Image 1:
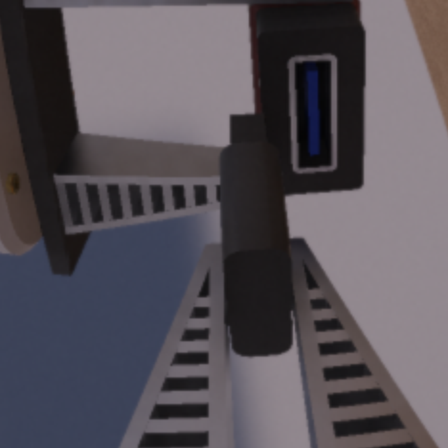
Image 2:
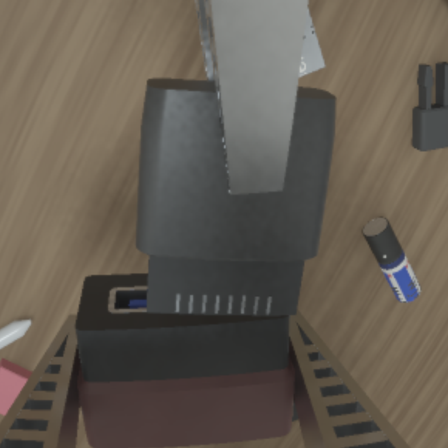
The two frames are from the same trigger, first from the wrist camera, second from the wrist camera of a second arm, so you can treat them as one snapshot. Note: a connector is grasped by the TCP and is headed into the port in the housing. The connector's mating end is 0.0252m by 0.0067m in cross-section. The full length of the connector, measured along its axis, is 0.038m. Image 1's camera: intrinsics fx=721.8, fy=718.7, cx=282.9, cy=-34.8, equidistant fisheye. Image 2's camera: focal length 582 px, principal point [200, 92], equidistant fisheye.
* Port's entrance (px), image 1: [313, 116]
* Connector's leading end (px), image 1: [249, 162]
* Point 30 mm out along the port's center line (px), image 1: [331, 203]
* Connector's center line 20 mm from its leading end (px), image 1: [254, 232]
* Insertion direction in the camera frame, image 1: [-0.06, -0.31, 0.95]
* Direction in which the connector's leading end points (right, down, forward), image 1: [-0.08, -0.41, 0.91]
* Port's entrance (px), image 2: [180, 296]
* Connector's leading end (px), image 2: [220, 305]
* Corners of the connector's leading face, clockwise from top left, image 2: [147, 293], [288, 296], [296, 316], [146, 313]
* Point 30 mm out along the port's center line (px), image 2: [173, 151]
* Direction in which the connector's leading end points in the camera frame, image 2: [-0.07, 0.98, 0.17]
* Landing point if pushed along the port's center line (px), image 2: [221, 333]
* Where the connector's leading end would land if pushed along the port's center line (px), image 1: [248, 146]

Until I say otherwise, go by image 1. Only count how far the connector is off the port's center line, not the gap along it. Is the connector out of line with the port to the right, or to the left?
left

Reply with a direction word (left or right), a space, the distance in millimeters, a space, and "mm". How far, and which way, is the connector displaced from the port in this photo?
left 14.2 mm

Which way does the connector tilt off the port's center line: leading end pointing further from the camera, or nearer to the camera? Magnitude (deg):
6° nearer

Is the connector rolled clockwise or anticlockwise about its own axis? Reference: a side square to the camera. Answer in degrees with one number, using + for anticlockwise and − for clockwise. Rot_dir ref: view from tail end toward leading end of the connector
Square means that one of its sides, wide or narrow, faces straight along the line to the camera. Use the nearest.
-1

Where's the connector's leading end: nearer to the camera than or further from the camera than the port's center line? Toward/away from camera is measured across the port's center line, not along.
Further

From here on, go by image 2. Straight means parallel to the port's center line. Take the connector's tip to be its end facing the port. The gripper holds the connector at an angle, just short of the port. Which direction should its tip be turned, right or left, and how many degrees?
Right, 6 degrees

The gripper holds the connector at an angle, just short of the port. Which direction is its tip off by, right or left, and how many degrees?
Left, 6 degrees
